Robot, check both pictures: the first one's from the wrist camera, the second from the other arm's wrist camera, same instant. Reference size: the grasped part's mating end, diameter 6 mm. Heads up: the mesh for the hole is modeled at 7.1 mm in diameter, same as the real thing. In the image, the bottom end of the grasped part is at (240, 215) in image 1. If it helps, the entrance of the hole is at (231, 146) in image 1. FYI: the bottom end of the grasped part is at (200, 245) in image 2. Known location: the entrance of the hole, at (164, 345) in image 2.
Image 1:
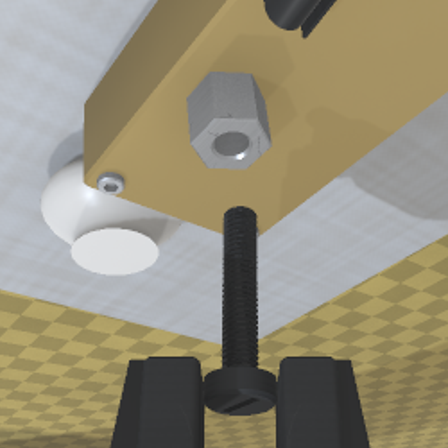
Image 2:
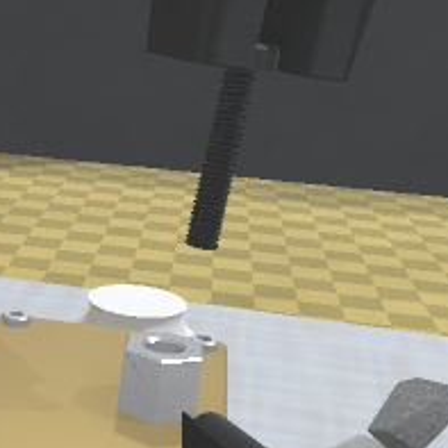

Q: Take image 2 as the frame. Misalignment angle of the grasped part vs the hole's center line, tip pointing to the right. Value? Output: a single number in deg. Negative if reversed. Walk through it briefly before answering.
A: Tip at (200, 245)
20 mm back along its center line: (226, 132)
If it were straight, that would be at (216, 131)
The difference has a component of 9.8 px to the right
At about 6.06 px/mm, that's 9.8 / 6.06 = 1.6 mm
Its back end leans asin(1.6 / 20) = 5° that way, so its tip points to the left
Answer: -5

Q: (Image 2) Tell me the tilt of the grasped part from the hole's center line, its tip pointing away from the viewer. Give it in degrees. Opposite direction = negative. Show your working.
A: If it were straight, the grasped part would be seen about 75° from end-on
It's seen about 78° from end-on
Its back end leans 78 - 75 = 3° away from the viewer, so its tip points toward the viewer
Answer: -3

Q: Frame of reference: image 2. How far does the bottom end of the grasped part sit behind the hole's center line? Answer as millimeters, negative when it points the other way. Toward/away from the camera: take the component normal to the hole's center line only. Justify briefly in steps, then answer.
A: Image 2: tip at (200, 245), hole at (164, 345)
Image 1: tip at (240, 215), hole at (231, 146)
Let g be the gap along the axis, d the offset away from image 2's camera, and s the offset to the right in image 2
s ≈ 4.1 mm
In image 2 it looks 18.1 mm out along the axis: 0.93 g + 0.35 d = 18.1
In image 1 it looks 0.0 mm across the axis (right is positive): -0.67 d - 0.74 s = 0.0
Solving: g = 21.2 mm, d = -4.5 mm
Answer: -4.5
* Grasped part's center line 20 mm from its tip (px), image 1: (240, 317)
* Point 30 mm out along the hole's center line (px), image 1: (247, 276)
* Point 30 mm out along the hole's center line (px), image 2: (184, 188)
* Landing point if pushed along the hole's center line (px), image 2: (185, 357)
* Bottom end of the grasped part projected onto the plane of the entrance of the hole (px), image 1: (229, 124)
